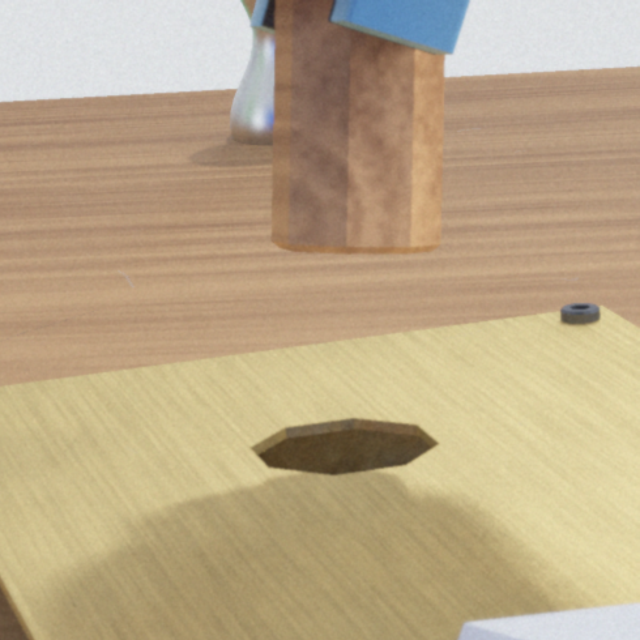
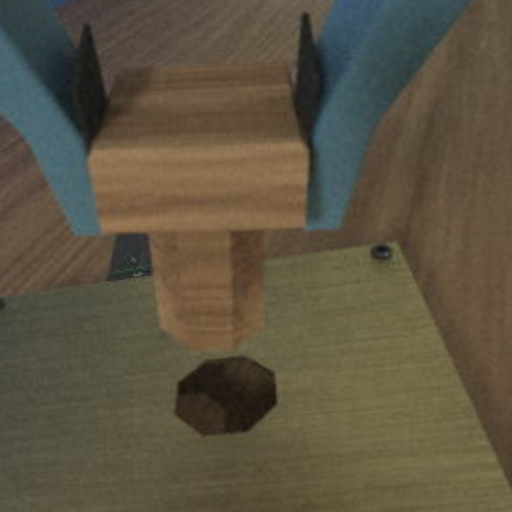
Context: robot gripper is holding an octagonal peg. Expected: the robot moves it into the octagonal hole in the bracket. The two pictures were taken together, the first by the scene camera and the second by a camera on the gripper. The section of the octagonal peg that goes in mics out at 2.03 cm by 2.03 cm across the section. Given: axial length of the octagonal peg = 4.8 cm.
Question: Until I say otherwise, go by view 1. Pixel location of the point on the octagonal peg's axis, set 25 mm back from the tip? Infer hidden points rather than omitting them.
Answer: (359, 56)
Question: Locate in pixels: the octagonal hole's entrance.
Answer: (344, 445)
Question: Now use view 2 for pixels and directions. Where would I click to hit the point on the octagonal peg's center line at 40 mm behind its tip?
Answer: (201, 142)
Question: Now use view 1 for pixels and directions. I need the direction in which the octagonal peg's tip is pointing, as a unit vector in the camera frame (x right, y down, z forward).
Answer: [-0.01, 1.00, 0.10]
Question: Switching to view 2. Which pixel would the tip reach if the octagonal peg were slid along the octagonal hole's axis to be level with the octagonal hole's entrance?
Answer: (233, 404)
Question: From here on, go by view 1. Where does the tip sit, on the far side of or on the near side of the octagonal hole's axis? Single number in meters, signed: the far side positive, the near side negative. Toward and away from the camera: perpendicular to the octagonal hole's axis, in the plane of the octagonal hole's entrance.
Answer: +0.0027
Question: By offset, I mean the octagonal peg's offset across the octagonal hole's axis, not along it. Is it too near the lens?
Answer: No
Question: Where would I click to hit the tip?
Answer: (355, 249)
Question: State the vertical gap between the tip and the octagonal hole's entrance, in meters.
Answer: 0.0256 m
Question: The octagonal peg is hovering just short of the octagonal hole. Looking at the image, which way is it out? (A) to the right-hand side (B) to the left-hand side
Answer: A
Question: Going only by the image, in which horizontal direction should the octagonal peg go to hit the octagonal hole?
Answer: Leftward
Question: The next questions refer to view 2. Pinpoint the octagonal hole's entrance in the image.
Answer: (225, 393)
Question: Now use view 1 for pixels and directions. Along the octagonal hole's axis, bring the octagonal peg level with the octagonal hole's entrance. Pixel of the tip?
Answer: (366, 438)
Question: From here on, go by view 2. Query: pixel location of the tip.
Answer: (211, 314)
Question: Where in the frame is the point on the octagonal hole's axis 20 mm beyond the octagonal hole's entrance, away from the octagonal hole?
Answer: (208, 325)
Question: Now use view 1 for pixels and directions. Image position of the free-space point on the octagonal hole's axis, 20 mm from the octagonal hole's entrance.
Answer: (335, 298)
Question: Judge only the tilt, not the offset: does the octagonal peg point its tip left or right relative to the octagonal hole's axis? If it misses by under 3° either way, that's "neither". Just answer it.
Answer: left
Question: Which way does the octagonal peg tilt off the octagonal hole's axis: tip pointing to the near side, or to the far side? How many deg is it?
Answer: near side, 10°
